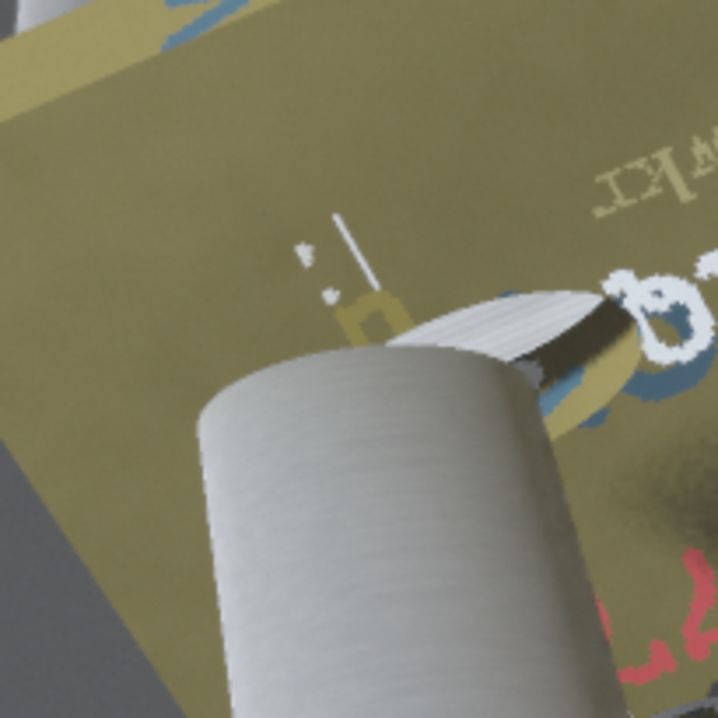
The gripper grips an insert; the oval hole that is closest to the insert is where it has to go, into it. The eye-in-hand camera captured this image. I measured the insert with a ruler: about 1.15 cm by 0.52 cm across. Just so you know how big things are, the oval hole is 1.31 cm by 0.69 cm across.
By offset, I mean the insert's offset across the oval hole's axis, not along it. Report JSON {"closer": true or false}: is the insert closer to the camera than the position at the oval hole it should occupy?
{"closer": true}
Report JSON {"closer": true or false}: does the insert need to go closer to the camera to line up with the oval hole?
{"closer": false}
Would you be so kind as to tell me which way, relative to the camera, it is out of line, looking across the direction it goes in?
Toward the camera
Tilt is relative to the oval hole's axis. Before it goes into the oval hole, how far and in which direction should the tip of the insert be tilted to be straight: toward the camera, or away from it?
2° toward the camera
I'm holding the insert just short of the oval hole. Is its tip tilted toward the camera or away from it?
Away from the camera.
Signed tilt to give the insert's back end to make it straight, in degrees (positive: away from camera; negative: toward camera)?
+2°
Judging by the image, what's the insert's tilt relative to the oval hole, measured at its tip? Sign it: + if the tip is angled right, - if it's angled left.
-6°
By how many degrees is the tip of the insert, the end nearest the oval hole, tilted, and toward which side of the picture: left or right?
6° to the left
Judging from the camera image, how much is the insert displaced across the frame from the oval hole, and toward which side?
4 mm toward the left
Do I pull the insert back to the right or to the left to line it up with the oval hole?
right
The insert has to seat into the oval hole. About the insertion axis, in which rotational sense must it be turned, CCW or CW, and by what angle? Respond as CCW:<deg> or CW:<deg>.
CCW:25
